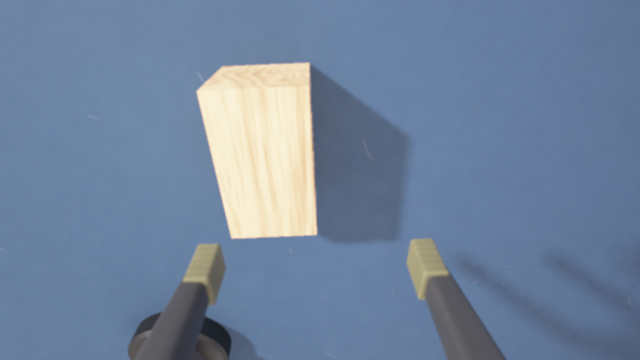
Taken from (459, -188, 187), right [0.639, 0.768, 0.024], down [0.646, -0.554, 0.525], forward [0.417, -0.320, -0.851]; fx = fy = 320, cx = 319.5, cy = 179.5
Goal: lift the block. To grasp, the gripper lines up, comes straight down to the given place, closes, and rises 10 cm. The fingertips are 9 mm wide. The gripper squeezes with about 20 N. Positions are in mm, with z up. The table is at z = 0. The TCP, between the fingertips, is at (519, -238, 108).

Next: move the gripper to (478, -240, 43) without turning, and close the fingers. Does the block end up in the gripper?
Yes
